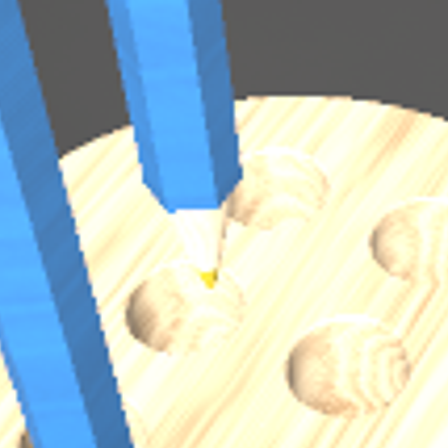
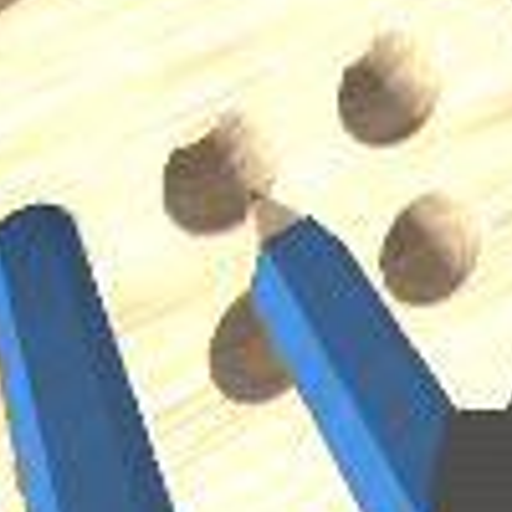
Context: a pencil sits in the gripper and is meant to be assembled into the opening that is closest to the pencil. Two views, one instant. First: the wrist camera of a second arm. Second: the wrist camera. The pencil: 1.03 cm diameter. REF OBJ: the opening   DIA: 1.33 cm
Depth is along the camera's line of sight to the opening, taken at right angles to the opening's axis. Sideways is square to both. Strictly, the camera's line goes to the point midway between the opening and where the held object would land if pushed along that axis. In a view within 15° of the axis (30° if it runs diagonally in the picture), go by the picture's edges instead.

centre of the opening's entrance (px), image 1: (184, 305)
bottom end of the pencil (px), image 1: (210, 285)
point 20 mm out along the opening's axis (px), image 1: (159, 176)
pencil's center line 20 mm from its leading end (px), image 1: (189, 155)
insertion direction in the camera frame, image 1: [0.03, 0.67, 0.74]
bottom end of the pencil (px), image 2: (253, 194)
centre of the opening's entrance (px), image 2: (224, 173)
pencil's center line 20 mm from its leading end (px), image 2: (307, 285)
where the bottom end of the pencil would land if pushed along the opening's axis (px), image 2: (247, 185)
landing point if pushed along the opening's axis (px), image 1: (213, 299)
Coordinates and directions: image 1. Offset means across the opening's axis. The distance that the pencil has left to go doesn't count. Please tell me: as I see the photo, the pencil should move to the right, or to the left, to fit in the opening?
To the left
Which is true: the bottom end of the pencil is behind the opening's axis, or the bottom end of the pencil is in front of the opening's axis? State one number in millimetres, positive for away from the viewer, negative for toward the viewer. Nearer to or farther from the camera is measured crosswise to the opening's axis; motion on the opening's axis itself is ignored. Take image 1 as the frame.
0.0
